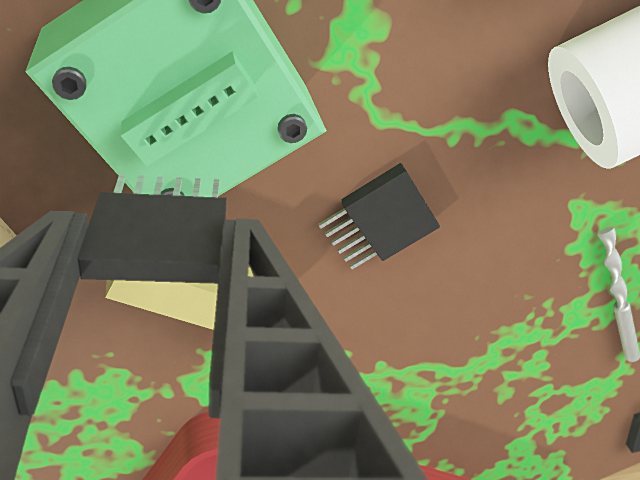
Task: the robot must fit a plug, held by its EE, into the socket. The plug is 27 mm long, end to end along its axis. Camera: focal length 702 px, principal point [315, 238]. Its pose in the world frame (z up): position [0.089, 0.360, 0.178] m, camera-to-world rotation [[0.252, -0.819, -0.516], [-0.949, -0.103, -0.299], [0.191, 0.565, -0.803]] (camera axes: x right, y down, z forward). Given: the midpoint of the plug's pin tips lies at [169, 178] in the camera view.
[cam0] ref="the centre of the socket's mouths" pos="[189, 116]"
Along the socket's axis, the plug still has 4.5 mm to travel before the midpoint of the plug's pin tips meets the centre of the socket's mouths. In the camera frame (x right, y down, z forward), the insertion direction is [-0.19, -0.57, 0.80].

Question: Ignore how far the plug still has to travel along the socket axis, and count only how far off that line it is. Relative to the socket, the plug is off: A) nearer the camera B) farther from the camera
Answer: B
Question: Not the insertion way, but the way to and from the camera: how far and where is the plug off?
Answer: 10 mm too far from the camera
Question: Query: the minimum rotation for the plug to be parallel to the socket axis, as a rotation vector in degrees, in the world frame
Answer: [7, 4, 0]
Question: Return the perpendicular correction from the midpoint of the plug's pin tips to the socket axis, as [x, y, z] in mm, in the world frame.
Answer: [11.2, -2.2, 0.0]
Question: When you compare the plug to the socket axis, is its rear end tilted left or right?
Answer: Left
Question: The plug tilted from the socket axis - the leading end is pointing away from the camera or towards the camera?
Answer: Towards
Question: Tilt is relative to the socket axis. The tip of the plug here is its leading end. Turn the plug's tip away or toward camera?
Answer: away
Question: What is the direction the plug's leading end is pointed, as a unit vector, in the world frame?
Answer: [0.08, -0.13, -0.99]
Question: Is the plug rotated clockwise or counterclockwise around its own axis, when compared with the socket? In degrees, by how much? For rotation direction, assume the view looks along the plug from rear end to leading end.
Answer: Clockwise, 34°
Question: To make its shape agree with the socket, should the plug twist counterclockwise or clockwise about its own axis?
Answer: Counterclockwise
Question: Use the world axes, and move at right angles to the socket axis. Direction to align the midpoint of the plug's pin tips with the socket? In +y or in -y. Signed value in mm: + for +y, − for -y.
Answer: -2
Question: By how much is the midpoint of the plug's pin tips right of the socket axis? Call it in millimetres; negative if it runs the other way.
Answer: -5
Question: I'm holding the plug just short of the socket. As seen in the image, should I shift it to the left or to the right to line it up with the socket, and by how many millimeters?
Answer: To the right, 5 mm
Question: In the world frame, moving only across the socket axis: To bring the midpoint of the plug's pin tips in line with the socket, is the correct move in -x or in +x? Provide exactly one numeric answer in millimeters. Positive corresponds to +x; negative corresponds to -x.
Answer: +11
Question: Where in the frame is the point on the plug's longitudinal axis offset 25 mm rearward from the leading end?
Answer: [151, 263]
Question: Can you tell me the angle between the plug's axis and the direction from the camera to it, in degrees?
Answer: 34°
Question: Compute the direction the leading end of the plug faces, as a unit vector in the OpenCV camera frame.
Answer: [-0.05, -0.61, 0.79]
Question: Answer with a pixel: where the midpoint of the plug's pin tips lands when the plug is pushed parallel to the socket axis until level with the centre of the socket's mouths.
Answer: [169, 167]
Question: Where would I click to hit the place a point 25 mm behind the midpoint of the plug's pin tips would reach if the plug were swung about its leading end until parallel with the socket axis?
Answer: [173, 256]
